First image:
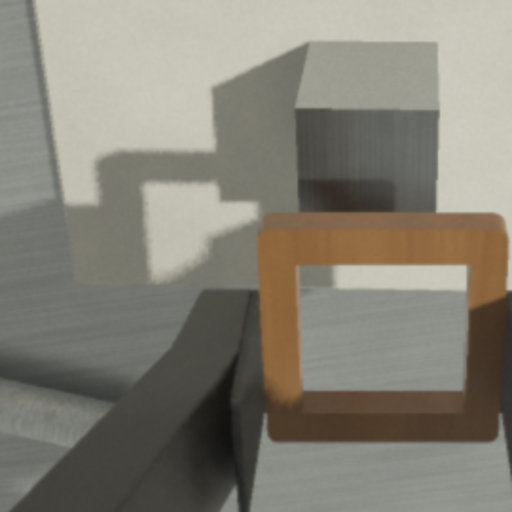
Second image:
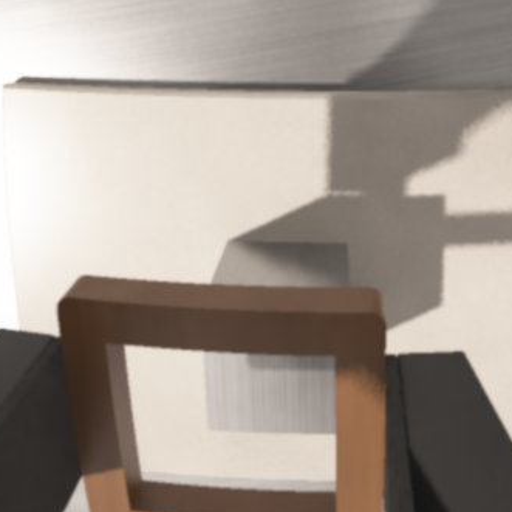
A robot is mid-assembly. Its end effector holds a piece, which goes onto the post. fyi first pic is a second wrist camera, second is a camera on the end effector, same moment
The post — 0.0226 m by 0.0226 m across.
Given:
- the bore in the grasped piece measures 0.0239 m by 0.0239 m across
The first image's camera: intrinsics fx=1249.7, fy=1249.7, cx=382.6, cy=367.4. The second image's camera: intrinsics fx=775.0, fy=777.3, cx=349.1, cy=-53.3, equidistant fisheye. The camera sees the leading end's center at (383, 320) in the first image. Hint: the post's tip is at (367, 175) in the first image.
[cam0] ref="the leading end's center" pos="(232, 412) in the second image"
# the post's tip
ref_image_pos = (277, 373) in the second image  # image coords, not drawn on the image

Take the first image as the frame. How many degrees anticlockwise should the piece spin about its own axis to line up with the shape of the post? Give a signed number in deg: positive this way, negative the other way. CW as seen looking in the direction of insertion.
-0.3
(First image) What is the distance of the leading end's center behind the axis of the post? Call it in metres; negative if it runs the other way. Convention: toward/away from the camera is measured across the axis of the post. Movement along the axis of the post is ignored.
0.0097
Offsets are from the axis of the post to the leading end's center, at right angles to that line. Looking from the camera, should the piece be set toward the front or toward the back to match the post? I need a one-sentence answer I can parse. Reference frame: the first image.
It should be set toward the front.
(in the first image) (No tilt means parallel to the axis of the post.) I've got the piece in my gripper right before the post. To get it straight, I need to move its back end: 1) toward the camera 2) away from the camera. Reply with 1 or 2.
2
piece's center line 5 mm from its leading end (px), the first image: (383, 337)
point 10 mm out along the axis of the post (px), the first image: (365, 202)
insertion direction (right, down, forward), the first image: [0.03, -0.55, 0.84]
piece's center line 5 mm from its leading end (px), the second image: (226, 436)
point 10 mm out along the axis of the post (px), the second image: (273, 405)
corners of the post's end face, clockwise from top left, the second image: (200, 306), (352, 309), (351, 434), (208, 430)
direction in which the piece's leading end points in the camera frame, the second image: [0.00, 0.00, 1.00]
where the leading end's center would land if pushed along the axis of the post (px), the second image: (254, 316)
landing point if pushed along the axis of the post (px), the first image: (387, 231)
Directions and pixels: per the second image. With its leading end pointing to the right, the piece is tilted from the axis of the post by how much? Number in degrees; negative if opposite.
0.9
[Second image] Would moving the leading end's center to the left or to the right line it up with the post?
right
